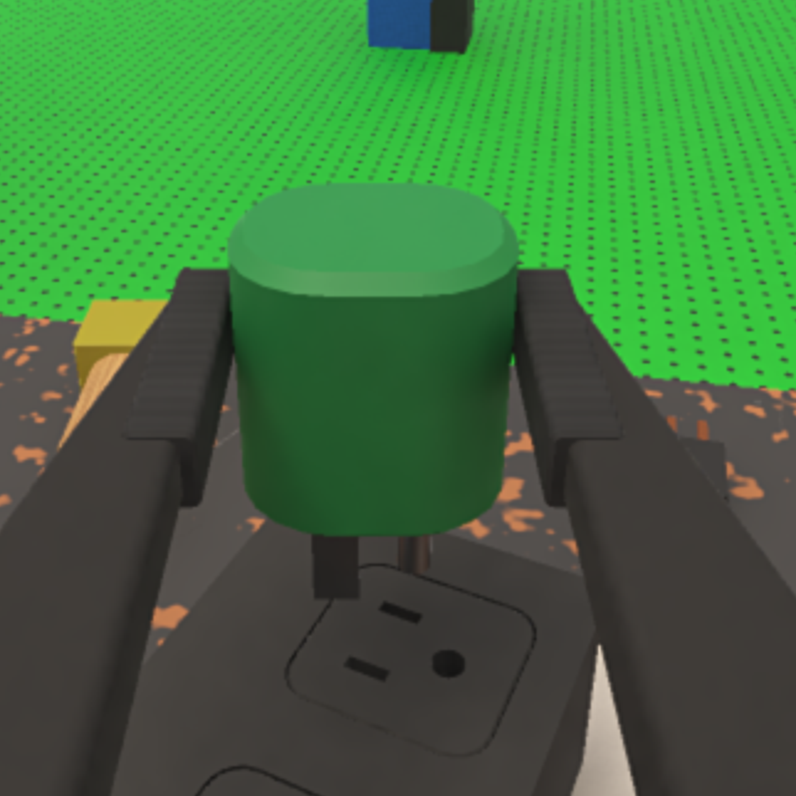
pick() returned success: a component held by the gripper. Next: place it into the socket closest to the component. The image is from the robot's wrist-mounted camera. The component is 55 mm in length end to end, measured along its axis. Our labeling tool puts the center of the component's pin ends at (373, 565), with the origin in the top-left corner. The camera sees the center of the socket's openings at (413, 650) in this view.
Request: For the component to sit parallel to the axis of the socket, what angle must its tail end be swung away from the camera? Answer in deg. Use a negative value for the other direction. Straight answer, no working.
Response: -1

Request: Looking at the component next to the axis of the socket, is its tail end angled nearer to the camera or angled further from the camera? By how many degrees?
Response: further, 1°

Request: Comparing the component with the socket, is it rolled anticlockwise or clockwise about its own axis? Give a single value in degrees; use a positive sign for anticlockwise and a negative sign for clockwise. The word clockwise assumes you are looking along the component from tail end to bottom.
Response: +26

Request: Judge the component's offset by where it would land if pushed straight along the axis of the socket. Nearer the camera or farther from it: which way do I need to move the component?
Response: Farther from it.
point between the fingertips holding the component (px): (373, 299)
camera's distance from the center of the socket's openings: 17.8 cm

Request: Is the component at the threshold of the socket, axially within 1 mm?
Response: no
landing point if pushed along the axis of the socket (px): (373, 668)
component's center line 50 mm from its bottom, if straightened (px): (372, 259)
